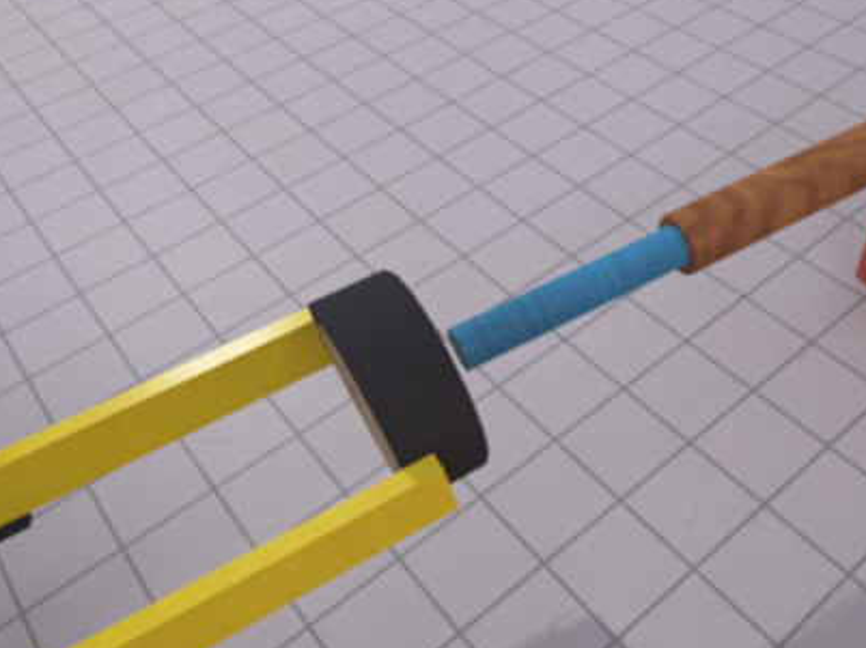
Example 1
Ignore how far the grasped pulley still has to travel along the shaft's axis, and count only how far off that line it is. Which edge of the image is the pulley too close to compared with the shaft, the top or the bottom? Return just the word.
bottom

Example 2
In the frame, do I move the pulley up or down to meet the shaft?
up

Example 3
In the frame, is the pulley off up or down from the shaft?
down
